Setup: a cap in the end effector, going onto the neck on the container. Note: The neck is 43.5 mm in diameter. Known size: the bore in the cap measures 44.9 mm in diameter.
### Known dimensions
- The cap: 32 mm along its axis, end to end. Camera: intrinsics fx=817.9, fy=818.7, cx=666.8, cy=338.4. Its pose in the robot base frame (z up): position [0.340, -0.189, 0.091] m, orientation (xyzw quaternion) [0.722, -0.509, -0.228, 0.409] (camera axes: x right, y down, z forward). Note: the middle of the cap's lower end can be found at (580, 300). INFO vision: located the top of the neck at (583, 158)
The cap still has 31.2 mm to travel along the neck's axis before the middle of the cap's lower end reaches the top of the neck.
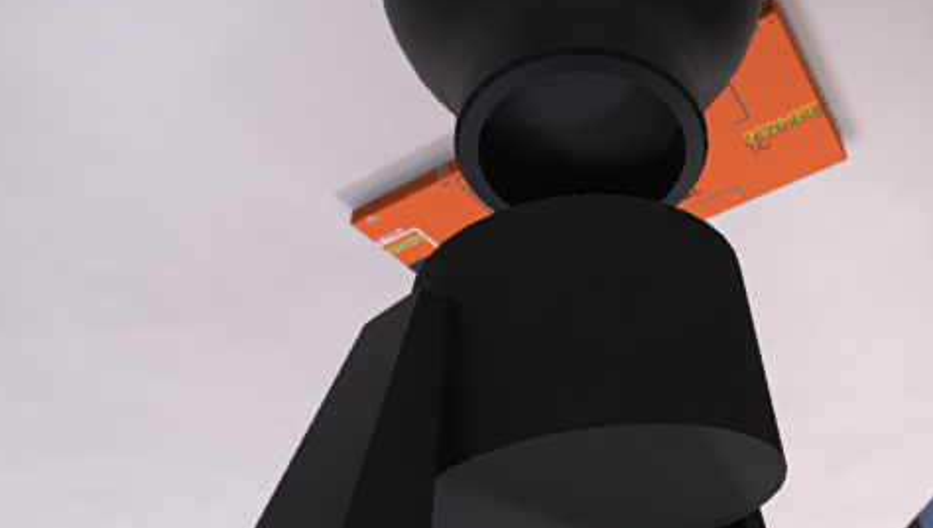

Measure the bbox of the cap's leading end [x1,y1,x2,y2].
[412, 193, 740, 378]

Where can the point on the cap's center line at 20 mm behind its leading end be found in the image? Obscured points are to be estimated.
(594, 421)

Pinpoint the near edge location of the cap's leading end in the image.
(576, 193)

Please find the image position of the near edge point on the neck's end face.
(580, 54)

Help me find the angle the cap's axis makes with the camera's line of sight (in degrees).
57

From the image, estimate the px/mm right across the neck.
5.8

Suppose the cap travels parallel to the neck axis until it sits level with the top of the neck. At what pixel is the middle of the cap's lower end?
(575, 156)

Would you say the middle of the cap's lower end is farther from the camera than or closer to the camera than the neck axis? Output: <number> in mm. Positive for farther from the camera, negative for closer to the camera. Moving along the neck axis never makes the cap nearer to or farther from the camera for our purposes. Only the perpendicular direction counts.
-0.5

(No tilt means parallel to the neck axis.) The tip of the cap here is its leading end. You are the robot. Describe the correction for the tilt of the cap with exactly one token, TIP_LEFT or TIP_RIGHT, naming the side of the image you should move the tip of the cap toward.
TIP_RIGHT

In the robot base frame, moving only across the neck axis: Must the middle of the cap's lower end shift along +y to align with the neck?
No

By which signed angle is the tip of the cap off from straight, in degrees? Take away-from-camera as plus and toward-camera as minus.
-4°

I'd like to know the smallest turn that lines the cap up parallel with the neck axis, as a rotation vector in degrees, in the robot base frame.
[-5, 3, 0]

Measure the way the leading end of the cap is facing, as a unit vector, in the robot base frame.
[0.04, 0.08, -1.00]

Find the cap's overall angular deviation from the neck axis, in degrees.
5
